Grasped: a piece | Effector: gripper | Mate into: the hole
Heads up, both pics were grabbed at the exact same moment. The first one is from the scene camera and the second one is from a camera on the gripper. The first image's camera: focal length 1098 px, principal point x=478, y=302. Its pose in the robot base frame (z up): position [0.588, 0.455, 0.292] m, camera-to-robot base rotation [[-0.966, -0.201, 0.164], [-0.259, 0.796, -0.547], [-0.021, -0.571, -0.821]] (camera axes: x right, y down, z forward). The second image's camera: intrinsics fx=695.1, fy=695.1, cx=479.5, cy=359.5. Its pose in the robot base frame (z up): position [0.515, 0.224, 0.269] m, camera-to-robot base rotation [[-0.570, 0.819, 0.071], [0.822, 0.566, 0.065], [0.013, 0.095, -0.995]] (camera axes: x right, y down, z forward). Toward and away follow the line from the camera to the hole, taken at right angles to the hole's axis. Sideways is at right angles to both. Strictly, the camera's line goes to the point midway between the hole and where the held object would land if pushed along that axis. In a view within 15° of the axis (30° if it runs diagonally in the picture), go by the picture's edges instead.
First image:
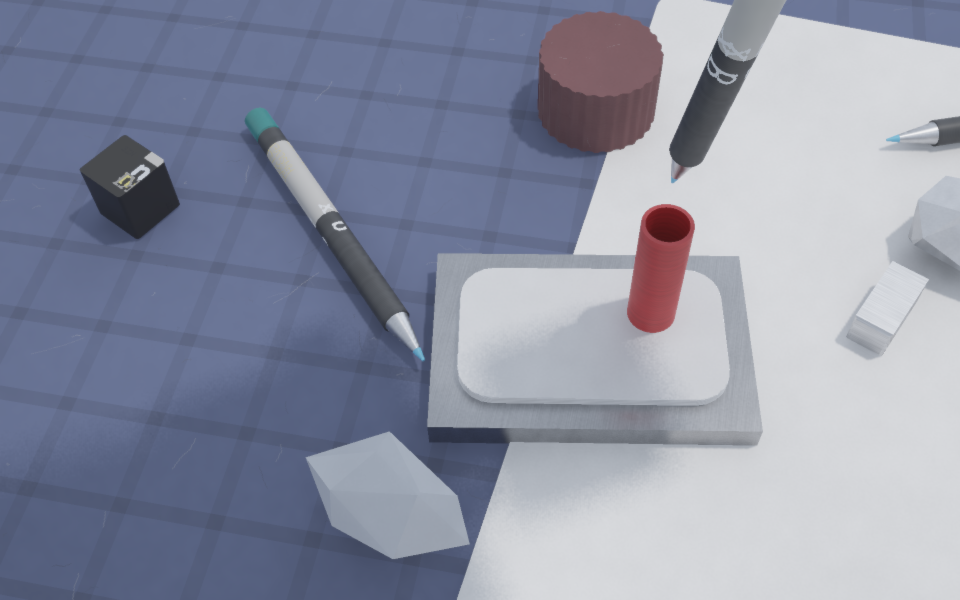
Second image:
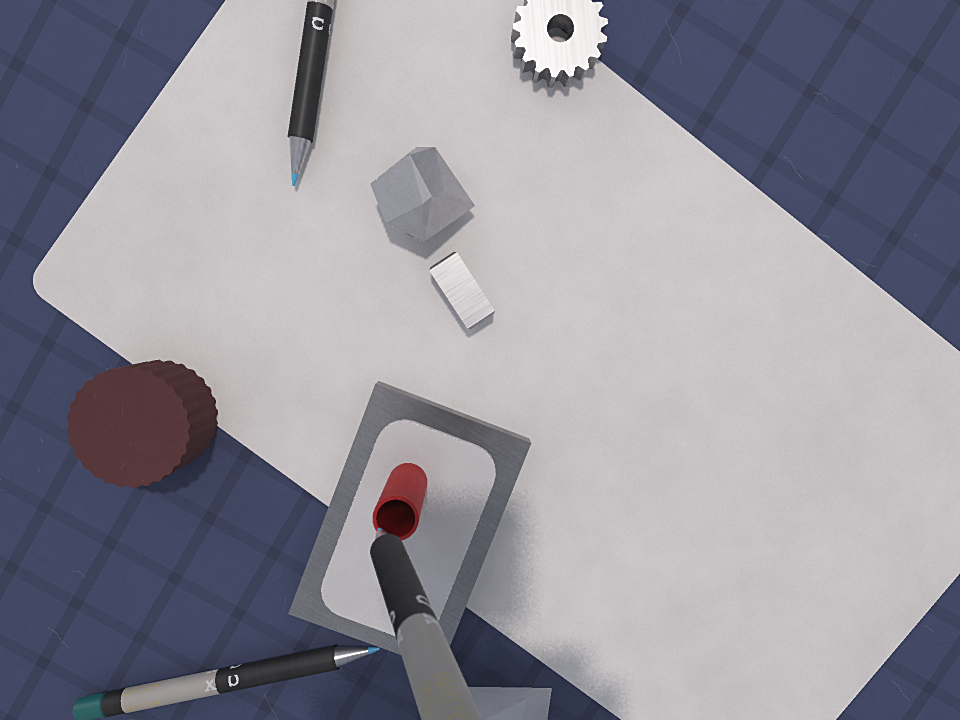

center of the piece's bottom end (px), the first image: x=672, y=182
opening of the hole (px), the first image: x=667, y=224
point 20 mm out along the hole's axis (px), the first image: x=676, y=179
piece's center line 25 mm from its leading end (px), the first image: x=693, y=138
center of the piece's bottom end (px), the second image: x=379, y=529
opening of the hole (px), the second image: x=395, y=518
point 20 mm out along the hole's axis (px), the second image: x=388, y=539
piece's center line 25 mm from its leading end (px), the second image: x=390, y=559
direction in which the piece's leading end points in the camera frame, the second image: [-0.27, -0.10, 0.96]
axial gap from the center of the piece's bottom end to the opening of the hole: 14.4 mm
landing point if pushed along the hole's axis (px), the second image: x=384, y=514
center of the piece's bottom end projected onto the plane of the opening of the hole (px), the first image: x=666, y=214
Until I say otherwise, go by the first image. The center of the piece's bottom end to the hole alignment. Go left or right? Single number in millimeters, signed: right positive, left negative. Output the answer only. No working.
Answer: 1.0
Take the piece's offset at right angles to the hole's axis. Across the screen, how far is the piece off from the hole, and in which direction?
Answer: 1.0 mm to the left
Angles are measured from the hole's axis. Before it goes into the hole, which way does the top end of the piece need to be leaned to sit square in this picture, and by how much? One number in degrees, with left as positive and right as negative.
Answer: 7°
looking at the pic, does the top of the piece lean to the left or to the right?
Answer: right
